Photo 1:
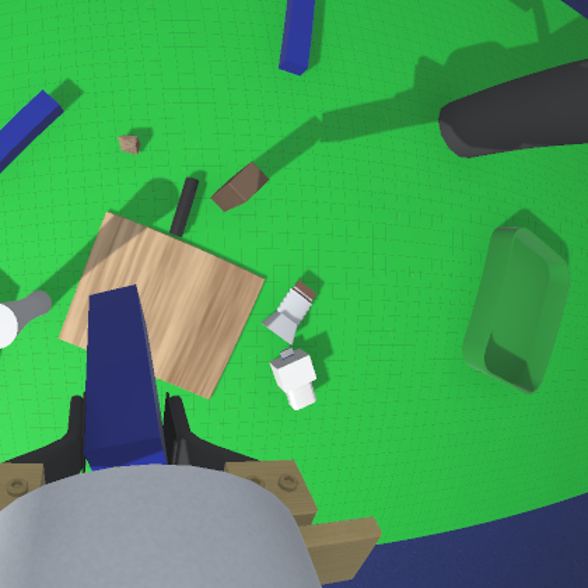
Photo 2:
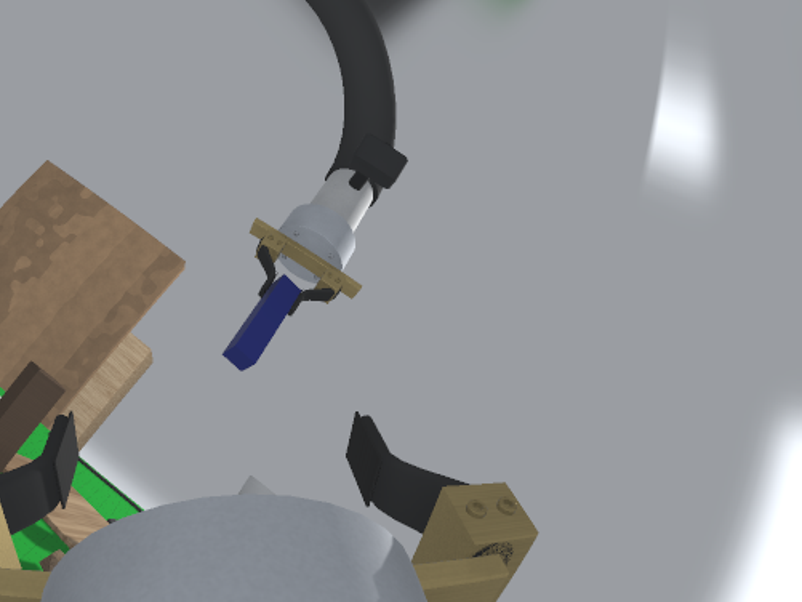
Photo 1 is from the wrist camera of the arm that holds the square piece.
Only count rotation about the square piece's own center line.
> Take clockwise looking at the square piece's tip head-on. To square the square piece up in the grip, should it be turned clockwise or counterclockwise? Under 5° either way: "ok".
counterclockwise
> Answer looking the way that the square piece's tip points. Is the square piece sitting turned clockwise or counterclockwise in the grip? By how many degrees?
counterclockwise, 15°
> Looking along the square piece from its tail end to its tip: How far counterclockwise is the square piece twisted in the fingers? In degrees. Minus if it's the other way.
15
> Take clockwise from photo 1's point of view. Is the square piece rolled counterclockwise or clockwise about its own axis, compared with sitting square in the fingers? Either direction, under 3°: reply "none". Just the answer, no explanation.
counterclockwise
